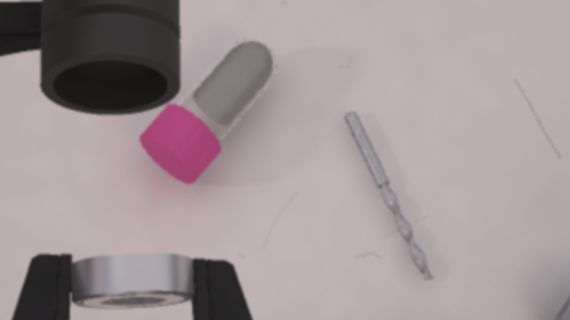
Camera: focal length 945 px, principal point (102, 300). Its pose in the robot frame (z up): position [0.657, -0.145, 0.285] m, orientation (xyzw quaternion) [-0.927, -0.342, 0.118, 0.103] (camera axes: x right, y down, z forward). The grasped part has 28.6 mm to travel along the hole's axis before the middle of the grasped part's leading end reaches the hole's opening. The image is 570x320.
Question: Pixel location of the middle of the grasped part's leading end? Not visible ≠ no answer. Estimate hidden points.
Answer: (131, 263)
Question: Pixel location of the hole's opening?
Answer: (110, 86)
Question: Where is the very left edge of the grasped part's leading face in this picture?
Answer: (70, 266)
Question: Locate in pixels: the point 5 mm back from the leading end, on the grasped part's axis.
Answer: (133, 299)
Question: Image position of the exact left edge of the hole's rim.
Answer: (53, 86)
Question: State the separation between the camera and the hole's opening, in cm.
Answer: 14.5 cm
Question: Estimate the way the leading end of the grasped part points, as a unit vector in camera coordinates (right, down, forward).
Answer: [-0.04, -0.99, 0.13]
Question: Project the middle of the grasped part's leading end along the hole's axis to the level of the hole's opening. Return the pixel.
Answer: (131, 72)
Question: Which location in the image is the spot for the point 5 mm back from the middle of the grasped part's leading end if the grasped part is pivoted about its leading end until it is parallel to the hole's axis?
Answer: (131, 298)
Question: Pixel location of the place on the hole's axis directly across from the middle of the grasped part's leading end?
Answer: (109, 272)
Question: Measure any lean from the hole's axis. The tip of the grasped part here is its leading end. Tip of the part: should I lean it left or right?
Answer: Right.
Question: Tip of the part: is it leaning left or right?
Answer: Left.
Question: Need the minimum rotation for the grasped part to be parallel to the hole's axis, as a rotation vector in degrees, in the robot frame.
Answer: [-4, -3, -2]
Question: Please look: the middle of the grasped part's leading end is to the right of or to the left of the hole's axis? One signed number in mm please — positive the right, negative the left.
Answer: 3
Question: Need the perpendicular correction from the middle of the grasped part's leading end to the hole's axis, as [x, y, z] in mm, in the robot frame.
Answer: [-3.0, -2.2, -4.4]
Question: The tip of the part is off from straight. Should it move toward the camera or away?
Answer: away
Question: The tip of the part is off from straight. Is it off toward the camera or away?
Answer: toward
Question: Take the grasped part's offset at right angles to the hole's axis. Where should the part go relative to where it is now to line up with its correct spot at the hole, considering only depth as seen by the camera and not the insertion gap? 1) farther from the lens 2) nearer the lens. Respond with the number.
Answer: 1
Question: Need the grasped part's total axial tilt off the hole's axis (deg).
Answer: 6
